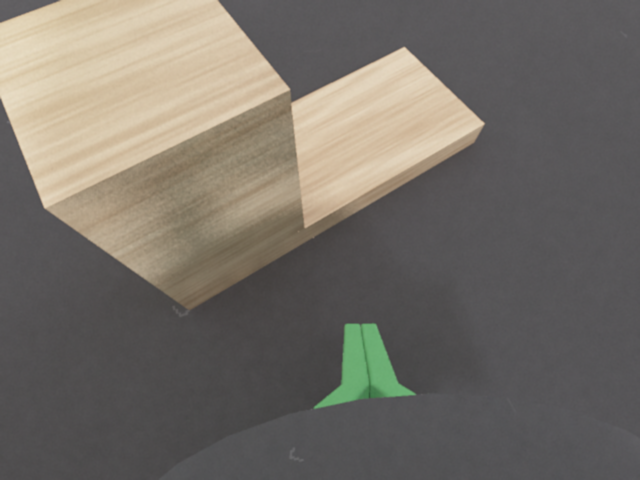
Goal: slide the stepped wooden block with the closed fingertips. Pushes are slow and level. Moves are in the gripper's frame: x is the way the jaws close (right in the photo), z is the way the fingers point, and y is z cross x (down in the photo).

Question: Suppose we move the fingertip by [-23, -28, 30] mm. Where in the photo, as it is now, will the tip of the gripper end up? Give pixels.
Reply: [280, 206]

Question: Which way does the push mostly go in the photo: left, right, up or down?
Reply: up

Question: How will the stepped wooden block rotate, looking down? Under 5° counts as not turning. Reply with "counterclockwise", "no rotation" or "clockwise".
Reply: counterclockwise

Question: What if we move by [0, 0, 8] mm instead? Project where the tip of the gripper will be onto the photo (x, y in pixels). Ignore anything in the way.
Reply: [357, 320]

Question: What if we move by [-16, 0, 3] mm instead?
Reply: [301, 333]
